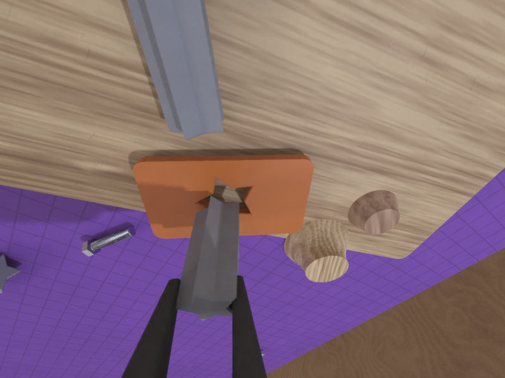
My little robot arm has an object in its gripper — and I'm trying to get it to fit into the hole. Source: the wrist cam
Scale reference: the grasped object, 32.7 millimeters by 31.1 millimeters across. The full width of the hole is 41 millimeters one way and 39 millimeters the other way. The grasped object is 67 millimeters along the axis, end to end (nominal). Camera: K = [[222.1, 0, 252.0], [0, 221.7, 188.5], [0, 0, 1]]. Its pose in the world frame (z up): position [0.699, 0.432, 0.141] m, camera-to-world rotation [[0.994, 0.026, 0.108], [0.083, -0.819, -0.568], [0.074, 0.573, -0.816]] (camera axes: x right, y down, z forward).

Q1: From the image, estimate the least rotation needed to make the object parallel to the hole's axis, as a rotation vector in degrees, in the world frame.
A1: [-5, 2, 0]
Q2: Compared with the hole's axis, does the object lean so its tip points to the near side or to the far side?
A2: Near side
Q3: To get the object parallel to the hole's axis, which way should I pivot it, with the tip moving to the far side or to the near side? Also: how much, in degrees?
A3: Far side, 5°
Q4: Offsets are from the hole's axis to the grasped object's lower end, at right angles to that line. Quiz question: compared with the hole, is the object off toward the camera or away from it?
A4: Away from it
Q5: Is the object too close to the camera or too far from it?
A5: Too far
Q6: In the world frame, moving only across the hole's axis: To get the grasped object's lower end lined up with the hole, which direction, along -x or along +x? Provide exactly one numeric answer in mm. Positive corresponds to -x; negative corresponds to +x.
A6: -4.8
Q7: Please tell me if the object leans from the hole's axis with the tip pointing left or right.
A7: Right
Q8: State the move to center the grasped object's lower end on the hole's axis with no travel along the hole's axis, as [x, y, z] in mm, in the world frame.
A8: [4.8, 6.5, 0.0]
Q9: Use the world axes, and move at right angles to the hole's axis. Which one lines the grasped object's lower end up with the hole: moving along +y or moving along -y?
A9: +y
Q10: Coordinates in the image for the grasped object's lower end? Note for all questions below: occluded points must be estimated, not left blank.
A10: (220, 211)
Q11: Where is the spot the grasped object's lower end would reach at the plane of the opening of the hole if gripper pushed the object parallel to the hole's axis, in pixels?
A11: (220, 208)
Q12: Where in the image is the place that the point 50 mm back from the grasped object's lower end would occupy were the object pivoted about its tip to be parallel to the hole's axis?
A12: (216, 272)
